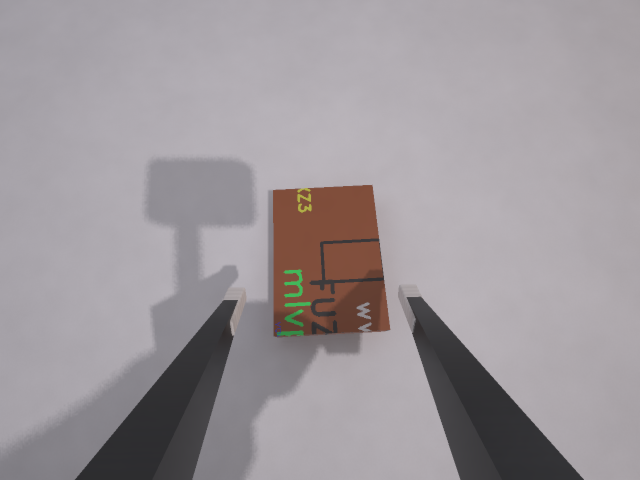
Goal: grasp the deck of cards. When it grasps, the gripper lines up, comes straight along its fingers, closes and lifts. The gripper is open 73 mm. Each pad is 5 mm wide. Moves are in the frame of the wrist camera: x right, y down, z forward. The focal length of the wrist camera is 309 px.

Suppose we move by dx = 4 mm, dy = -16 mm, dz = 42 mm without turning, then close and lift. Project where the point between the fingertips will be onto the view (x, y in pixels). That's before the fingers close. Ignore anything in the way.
[328, 254]

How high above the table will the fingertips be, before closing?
9 mm

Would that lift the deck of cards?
Yes

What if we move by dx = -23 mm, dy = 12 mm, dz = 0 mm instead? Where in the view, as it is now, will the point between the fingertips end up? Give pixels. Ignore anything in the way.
[273, 317]
